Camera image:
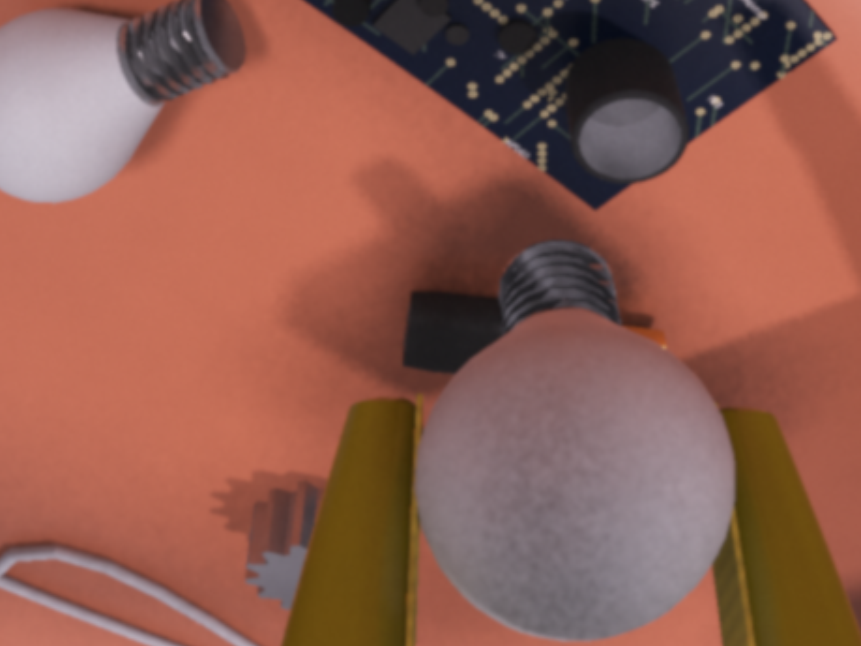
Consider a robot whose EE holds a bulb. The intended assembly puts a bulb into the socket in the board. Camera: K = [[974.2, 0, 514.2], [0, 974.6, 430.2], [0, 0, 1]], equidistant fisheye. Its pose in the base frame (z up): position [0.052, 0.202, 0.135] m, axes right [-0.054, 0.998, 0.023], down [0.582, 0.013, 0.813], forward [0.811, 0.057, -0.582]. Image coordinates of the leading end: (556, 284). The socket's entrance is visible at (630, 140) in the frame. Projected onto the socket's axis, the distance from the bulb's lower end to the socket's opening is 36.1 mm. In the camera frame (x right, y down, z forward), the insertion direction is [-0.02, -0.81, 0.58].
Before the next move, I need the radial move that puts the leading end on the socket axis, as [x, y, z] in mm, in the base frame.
[5.0, 13.5, 0.0]
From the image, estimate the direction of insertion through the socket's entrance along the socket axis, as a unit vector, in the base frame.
[0.00, 0.00, -1.00]
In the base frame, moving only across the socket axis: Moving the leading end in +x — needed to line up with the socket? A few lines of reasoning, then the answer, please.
Move right ≈ 12.2 mm, along [-0.21, 0.98, 0.00]
Move away from the camera ≈ 7.7 mm, along [0.98, 0.21, 0.00]
x: 12.2 × -0.21 + 7.7 × 0.98 = 5.0 mm
Final answer: Yes
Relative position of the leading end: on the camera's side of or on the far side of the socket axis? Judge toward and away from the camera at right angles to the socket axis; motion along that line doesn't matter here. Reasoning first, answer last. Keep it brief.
Leading end at (556, 284), socket at (630, 140)
Gap along the axis ≈ 36.1 mm
Pushed straight in, it lands at (543, 109)
Its miss has a component of 40.9 px towards the camera
Scale that way ≈ 5.33 px/mm
Offset = 40.9 / 5.33 = 7.7 mm
Final answer: Camera's side
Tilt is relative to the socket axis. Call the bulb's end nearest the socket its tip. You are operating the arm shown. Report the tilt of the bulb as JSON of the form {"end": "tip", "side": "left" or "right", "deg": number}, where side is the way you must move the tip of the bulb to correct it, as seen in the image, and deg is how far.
{"end": "tip", "side": "right", "deg": 2}
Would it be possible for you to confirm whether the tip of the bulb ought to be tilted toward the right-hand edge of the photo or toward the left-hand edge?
It ought to be tilted toward the right-hand edge.
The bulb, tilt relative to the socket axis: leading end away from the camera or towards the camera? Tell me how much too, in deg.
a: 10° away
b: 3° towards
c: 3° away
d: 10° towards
a
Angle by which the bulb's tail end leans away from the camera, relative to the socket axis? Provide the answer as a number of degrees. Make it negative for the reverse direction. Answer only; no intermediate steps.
-10
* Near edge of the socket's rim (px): (626, 99)
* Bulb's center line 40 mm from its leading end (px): (581, 547)
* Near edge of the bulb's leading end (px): (548, 238)
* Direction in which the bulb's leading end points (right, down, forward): [-0.02, -0.70, 0.71]
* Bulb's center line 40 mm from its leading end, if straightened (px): (576, 587)
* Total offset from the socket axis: 14.4 mm
